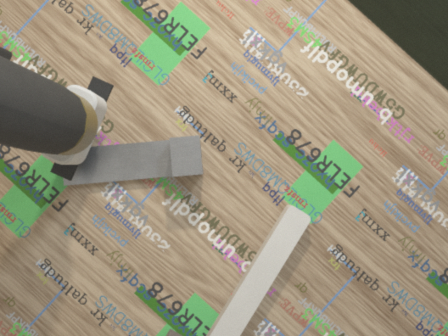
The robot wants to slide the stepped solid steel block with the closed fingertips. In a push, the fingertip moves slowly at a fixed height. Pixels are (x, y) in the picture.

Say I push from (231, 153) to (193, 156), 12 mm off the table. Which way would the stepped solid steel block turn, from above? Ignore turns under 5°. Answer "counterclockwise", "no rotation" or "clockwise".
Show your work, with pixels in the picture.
In the picture, it goes mostly left.
The center of mass is at (155, 159).
The push's line passes through the center of mass.
Pushing left, through the center of mass, slides it with almost no turn.
Answer: no rotation
